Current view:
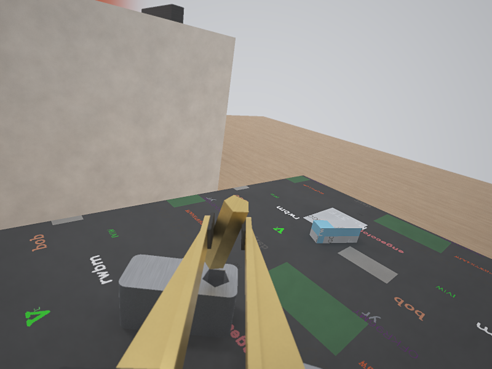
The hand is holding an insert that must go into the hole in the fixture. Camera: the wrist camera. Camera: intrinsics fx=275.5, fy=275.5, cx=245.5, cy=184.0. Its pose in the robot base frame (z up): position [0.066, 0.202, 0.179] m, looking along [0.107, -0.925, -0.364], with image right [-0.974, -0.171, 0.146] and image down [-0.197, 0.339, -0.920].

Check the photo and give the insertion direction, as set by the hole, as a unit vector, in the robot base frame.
[0.00, 0.00, -1.00]

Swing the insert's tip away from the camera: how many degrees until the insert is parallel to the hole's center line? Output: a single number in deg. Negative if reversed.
-12

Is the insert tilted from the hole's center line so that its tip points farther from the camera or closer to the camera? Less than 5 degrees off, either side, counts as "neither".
Farther

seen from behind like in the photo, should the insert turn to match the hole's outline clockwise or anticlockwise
anticlockwise

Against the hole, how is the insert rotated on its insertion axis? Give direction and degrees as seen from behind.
Clockwise 15°

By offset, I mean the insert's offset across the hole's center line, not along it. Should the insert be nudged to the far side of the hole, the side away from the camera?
No

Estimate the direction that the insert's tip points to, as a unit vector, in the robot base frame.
[0.22, -0.17, -0.96]

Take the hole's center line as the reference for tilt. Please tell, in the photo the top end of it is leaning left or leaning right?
right

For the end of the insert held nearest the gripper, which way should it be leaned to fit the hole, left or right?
left

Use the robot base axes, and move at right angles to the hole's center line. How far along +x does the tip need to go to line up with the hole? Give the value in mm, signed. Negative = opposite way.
-3.5

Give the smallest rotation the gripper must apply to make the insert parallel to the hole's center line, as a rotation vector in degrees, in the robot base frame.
[10, 13, 0]

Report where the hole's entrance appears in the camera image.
(216, 276)

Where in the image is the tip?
(214, 260)

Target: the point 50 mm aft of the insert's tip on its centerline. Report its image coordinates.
(234, 210)

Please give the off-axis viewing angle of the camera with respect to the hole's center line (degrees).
50 degrees

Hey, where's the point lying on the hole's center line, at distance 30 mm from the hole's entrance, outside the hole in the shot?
(220, 242)

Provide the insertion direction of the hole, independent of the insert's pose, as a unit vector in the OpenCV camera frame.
[-0.15, 0.92, 0.36]

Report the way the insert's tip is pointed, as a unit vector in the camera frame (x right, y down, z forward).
[-0.33, 0.78, 0.53]

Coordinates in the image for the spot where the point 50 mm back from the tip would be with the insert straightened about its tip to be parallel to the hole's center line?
(222, 199)

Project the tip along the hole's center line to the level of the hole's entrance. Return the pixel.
(212, 274)
